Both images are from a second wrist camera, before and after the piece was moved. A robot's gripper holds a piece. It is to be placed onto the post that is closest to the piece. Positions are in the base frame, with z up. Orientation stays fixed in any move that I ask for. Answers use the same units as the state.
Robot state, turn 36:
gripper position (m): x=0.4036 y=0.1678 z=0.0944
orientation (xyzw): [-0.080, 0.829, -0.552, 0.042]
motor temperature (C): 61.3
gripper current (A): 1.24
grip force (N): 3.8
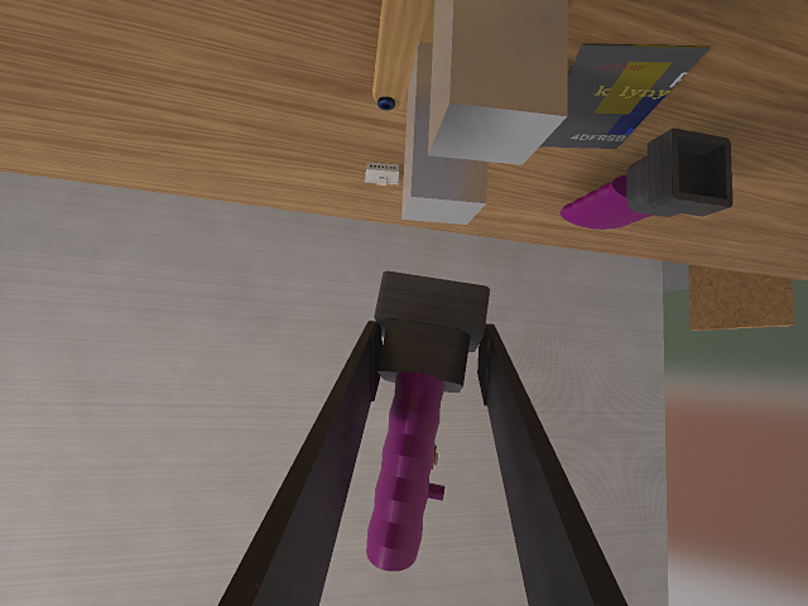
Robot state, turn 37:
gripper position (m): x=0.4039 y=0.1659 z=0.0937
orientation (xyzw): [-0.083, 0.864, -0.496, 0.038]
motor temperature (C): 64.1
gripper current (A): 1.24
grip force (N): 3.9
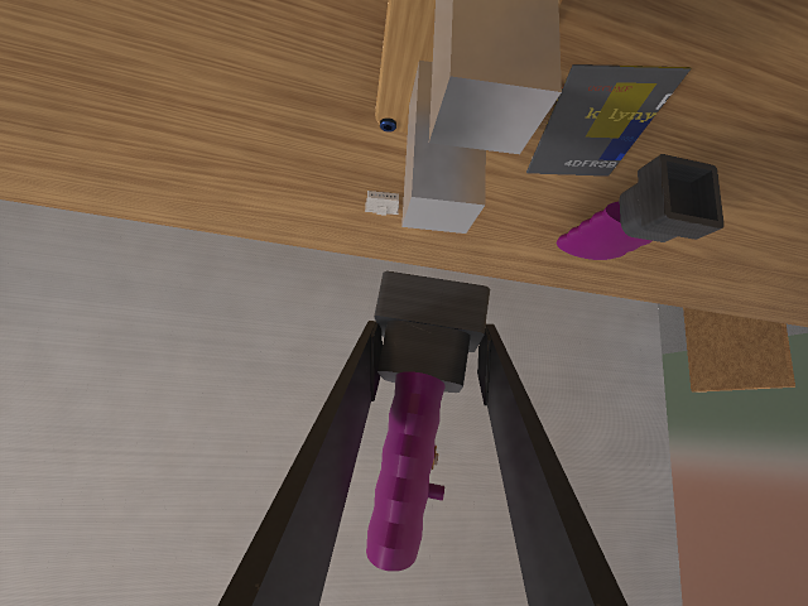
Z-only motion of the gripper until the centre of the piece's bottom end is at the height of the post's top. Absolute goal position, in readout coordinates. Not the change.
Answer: x=0.4039 y=0.1659 z=0.0670
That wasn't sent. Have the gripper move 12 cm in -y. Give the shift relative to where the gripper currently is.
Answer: x=0.0000 y=-0.1200 z=0.0000
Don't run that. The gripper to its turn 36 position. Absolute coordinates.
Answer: x=0.4036 y=0.1678 z=0.0944
